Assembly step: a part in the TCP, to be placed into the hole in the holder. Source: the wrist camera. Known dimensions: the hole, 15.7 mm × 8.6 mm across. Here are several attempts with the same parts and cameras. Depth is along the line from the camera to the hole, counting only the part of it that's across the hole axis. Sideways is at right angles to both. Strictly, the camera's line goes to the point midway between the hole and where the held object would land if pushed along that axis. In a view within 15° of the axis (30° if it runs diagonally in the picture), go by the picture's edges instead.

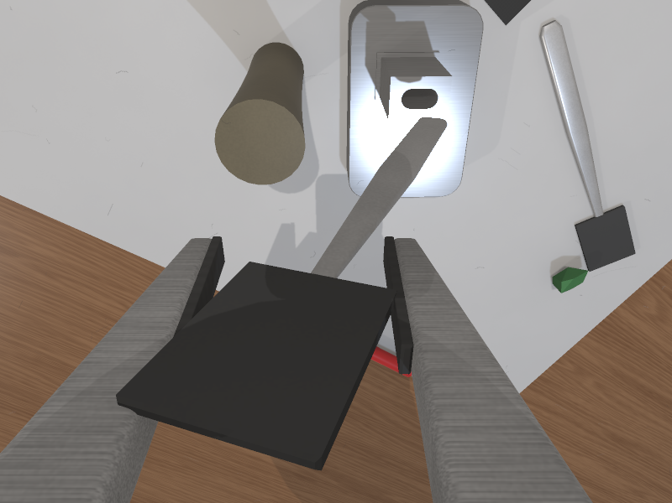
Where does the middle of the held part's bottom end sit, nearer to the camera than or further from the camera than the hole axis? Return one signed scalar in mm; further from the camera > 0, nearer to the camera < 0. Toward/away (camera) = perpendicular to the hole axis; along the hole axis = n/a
2.3

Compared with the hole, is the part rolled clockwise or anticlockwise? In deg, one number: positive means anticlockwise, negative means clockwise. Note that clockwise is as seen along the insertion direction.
0

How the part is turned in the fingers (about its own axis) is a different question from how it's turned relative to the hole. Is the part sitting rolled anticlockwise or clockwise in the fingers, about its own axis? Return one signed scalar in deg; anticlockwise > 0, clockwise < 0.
-1

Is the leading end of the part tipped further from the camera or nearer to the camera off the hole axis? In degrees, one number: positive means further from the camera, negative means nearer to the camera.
16
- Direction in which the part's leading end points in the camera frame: [0.33, -0.45, 0.83]

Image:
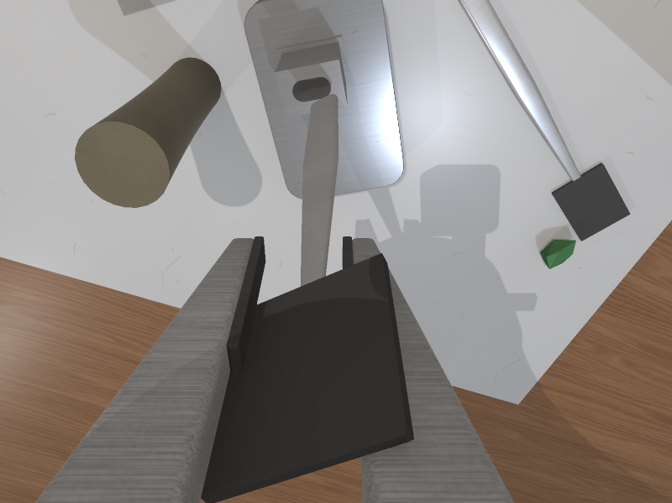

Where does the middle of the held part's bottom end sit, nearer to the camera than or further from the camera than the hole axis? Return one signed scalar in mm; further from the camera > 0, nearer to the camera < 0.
1.9

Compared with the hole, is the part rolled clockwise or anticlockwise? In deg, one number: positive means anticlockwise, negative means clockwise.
16

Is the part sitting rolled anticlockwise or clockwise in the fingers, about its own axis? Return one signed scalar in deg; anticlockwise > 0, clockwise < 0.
27

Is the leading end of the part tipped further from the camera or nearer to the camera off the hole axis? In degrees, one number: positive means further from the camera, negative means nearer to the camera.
0
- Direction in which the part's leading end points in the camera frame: [0.00, -0.53, 0.85]

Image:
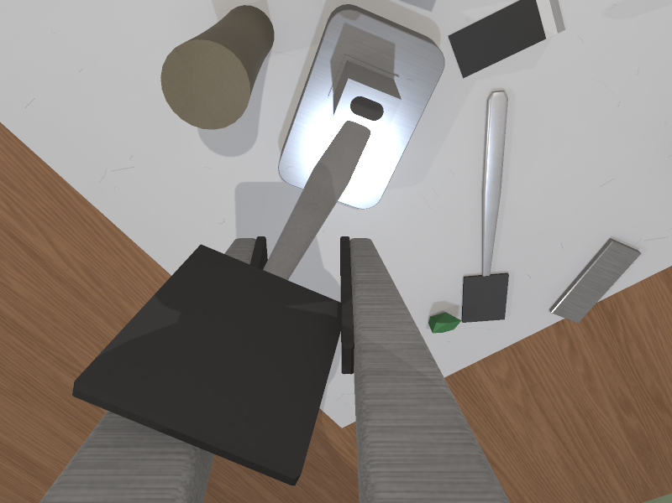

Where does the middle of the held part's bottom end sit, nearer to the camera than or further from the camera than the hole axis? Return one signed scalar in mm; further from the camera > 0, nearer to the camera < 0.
-2.6

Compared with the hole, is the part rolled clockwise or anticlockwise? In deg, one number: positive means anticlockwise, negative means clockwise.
1

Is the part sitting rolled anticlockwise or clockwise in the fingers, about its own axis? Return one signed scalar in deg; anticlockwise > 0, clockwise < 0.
-21

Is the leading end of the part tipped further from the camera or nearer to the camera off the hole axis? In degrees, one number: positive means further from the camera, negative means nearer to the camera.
7
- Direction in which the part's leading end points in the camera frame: [0.17, -0.44, 0.88]

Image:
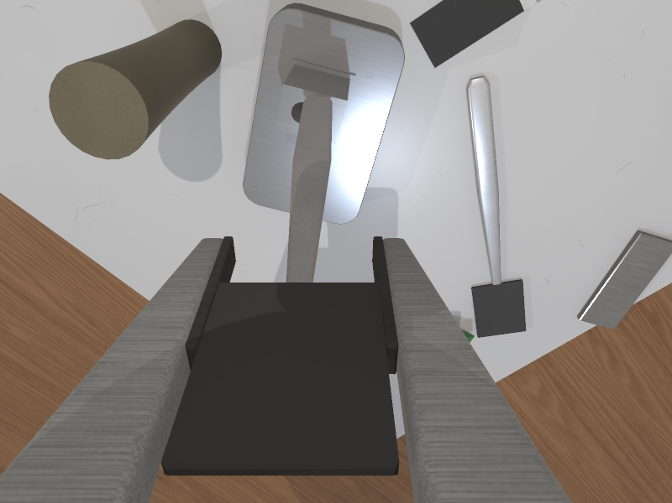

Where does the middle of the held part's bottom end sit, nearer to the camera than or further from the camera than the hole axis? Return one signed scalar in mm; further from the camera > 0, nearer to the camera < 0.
-6.9

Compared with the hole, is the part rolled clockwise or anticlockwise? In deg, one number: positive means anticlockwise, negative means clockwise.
14

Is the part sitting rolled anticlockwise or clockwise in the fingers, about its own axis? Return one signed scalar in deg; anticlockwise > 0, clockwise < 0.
0
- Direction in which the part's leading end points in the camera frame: [0.00, -0.53, 0.85]

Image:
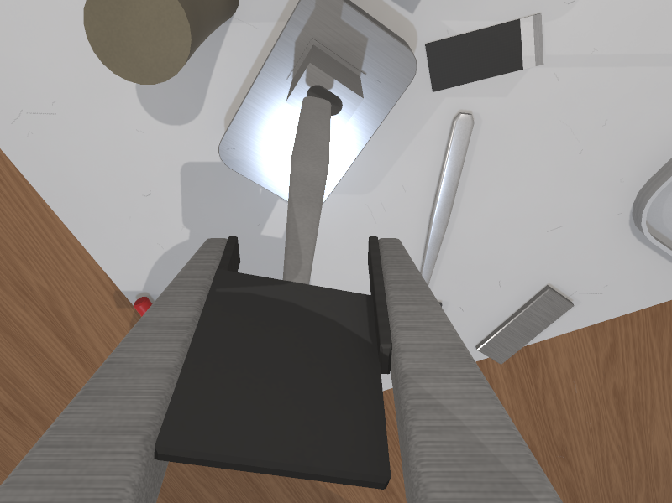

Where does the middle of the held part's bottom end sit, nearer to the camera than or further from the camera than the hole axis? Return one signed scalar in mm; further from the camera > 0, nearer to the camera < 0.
-1.7

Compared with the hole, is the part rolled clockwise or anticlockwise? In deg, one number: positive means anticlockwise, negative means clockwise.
21

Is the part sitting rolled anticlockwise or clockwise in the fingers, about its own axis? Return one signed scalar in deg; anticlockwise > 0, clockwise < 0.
-12

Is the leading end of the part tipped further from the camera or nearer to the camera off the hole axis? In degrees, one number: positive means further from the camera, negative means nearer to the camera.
0
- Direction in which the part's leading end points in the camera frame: [0.00, -0.53, 0.85]

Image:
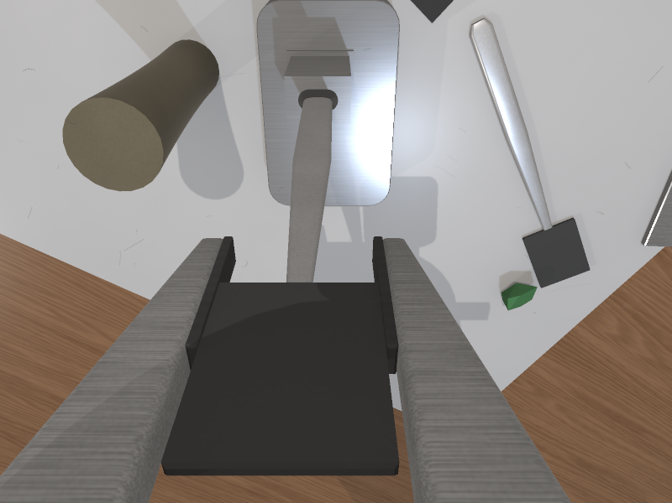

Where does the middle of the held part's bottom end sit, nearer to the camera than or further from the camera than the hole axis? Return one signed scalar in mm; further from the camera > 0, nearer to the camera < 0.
0.0

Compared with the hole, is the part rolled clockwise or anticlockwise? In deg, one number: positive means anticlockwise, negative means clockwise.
0

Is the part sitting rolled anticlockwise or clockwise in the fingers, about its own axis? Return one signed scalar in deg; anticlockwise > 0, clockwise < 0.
0

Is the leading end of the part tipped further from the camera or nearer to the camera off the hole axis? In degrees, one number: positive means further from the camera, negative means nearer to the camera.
0
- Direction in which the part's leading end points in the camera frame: [0.00, -0.53, 0.85]

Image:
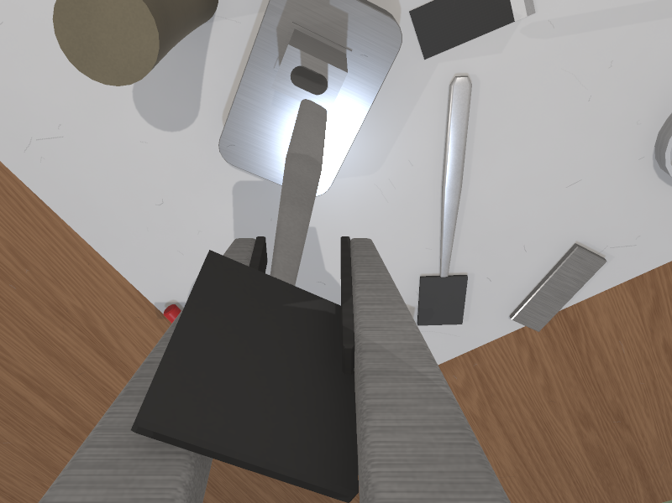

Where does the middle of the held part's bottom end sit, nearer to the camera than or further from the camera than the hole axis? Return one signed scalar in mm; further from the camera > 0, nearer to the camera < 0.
6.6

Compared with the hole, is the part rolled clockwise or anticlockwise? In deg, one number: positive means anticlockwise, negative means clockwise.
-3

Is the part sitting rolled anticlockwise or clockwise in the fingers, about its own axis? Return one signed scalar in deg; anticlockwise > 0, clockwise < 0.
-27

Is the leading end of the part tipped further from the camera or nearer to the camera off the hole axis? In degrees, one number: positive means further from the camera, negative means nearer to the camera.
1
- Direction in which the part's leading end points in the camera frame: [0.01, -0.52, 0.86]
